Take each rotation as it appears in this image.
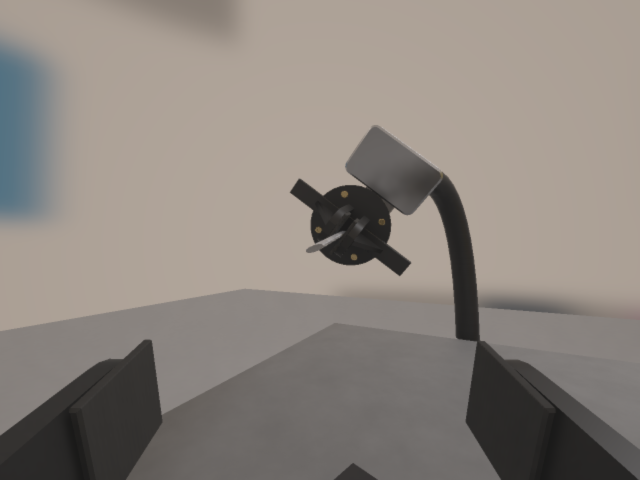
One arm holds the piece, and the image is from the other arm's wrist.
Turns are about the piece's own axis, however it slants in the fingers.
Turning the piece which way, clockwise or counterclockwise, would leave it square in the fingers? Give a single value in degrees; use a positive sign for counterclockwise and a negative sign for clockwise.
32
